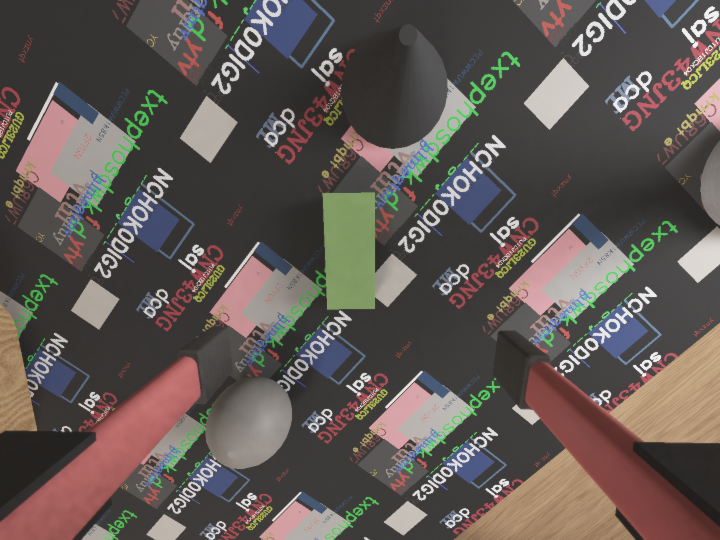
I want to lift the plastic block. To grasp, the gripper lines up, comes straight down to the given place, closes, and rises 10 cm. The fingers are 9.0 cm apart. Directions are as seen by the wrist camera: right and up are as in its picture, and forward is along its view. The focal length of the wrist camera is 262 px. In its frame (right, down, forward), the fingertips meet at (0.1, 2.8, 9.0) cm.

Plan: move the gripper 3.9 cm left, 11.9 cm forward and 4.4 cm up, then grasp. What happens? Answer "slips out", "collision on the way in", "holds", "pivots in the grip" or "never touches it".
collision on the way in

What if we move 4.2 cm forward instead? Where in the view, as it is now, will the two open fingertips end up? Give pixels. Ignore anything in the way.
(272, 324) and (451, 326)

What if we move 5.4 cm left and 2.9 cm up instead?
(75, 265) and (335, 268)
